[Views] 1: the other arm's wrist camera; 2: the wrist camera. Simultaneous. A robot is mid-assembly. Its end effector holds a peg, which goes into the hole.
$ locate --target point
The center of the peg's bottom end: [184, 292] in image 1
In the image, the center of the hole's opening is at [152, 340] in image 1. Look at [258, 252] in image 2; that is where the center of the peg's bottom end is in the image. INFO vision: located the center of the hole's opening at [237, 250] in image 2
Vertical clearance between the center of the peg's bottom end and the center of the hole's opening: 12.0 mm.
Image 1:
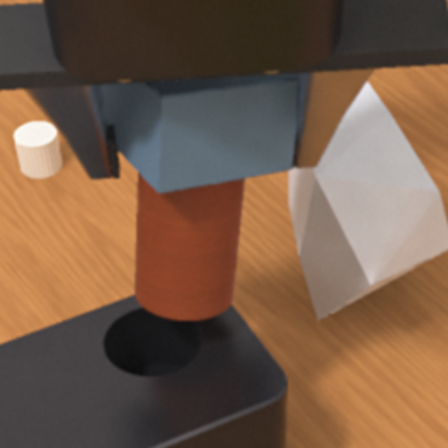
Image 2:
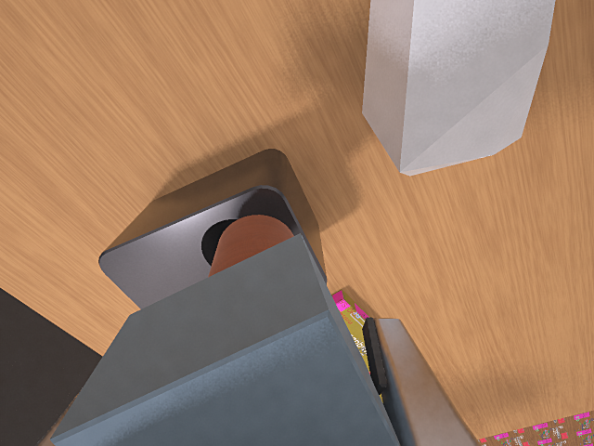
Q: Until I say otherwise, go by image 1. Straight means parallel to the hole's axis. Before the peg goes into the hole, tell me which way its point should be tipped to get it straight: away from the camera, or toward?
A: Away
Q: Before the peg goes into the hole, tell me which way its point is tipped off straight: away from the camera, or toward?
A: Toward
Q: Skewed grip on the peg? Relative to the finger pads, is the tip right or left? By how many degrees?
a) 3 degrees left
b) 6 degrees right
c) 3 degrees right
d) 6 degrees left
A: d
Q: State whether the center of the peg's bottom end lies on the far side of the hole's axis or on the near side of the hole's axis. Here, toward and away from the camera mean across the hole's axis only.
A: Far side
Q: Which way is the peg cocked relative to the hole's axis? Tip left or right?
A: Left
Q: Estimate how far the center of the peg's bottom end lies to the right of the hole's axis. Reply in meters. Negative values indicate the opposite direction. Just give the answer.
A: 0.011
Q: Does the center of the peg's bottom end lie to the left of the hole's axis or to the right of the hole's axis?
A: Right
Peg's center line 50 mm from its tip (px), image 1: [194, 135]
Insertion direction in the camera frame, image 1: [0.06, 0.63, 0.77]
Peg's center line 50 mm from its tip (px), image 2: [258, 354]
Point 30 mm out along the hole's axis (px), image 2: [222, 302]
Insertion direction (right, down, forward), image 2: [-0.01, -0.51, 0.86]
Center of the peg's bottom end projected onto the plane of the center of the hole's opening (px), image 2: [260, 235]
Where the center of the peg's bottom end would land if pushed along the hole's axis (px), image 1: [186, 321]
